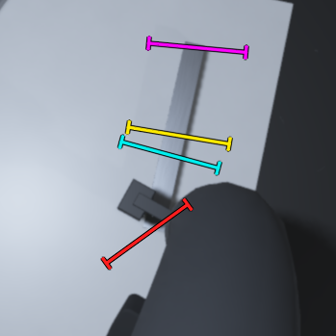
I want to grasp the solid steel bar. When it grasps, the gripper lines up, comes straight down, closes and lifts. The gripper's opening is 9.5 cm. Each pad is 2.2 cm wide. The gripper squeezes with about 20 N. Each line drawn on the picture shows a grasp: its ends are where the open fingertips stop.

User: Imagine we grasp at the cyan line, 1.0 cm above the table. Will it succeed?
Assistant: Yes
